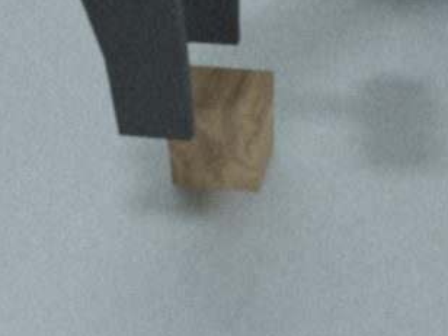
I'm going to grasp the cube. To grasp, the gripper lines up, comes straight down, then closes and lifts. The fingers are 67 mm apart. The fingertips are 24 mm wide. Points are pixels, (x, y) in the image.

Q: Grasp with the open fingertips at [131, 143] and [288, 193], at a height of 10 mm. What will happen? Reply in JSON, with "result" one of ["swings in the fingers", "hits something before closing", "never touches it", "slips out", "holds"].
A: {"result": "holds"}
